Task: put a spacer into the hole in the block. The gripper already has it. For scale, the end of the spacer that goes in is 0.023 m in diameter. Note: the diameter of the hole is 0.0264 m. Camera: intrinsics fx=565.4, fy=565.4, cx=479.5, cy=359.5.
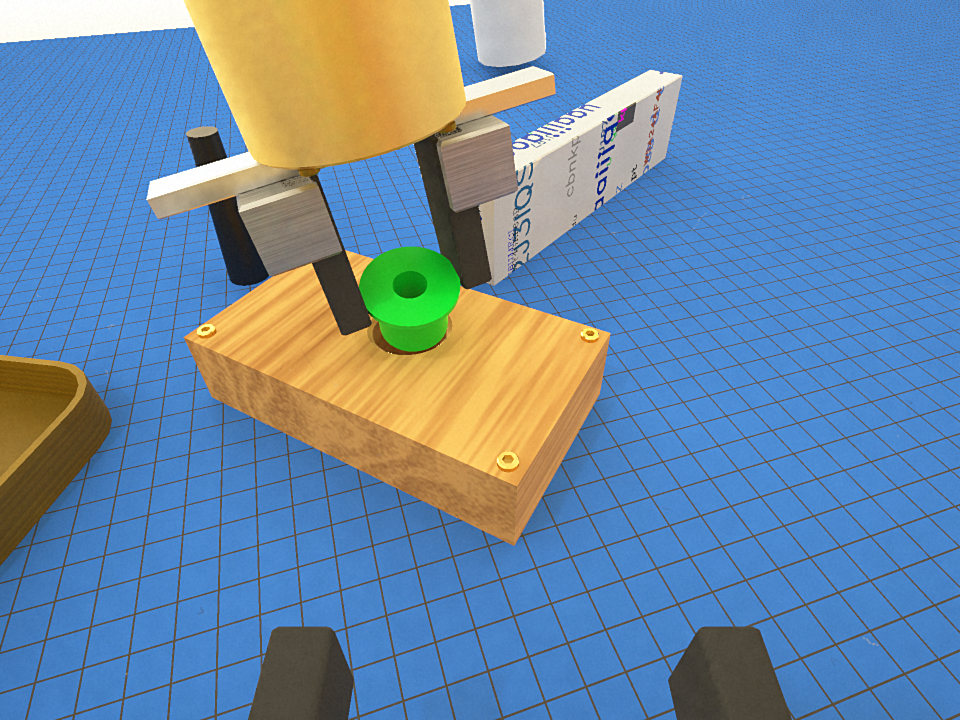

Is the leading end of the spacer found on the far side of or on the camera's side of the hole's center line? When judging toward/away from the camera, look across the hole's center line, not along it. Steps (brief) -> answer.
Leading end at (413, 322), hole at (409, 327)
Gap along the axis ≈ 3.9 mm
Pushed straight in, it lands at (414, 331)
Its miss has a component of 5.3 px towards the camera
Scale that way ≈ 1.8 px/mm
Offset = 5.3 / 1.8 = 2.9 mm
=> camera's side

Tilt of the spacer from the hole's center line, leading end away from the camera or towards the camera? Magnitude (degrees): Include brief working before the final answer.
Leading end at (413, 322)
20 mm back along its center line: (410, 286)
If it were straight, that would be at (407, 272)
The difference has a component of 10.8 px towards the camera
At about 1.79 px/mm, that's 10.8 / 1.79 = 6.0 mm
Its tail end leans asin(6.0 / 20) = 17° that way, so its leading end points away from the camera
=> 17 deg away

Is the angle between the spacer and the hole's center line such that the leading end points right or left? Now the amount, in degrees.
0 deg

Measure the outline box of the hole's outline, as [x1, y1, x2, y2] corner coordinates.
[371, 304, 447, 351]

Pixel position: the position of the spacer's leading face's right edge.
(447, 319)

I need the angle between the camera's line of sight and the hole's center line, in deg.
52

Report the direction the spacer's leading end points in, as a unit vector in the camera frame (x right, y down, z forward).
[-0.04, 0.51, 0.86]
